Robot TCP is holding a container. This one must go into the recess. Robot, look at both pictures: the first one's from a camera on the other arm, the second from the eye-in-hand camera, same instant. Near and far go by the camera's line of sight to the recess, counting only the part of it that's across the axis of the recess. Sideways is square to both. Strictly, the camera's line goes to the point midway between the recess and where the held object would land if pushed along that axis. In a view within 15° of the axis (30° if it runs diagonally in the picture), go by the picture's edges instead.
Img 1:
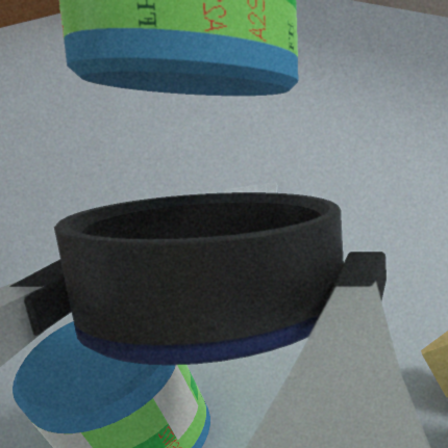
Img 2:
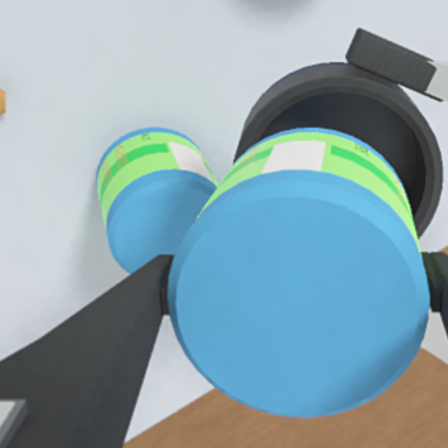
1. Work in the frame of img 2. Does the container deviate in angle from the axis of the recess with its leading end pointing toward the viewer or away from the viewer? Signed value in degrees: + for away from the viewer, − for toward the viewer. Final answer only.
3
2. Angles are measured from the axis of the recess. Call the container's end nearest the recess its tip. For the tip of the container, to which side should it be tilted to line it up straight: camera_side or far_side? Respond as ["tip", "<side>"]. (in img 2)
["tip", "camera_side"]
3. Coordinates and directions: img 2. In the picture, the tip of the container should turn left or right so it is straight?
left
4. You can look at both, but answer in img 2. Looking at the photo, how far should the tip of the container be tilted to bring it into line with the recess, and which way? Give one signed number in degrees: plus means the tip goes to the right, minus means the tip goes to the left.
-4°
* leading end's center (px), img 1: (191, 85)
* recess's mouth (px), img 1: (208, 211)
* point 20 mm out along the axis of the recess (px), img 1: (197, 117)
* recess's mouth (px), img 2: (337, 183)
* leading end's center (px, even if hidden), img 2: (312, 221)
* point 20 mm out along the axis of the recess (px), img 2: (342, 210)
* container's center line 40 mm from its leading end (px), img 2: (298, 296)
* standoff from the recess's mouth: 26.5 mm
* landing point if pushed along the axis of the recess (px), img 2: (310, 184)
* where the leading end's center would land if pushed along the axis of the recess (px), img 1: (206, 206)
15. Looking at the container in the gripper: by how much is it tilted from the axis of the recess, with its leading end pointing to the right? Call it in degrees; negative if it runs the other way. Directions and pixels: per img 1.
-3
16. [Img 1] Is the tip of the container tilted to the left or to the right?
The tip is tilted to the left.
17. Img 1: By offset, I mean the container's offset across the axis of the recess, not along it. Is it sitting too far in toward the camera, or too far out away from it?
Too far out away from it
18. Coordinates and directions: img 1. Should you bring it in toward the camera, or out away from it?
In toward the camera
